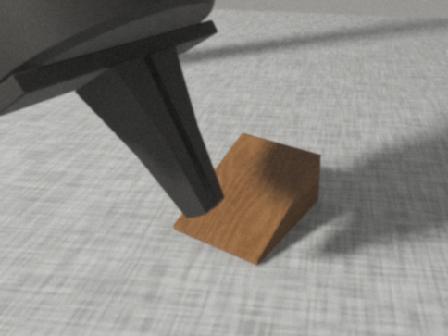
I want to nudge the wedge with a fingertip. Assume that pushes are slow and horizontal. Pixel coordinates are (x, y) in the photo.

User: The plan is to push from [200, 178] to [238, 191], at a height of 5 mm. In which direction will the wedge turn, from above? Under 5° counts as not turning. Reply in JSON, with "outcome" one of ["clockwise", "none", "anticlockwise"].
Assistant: {"outcome": "none"}
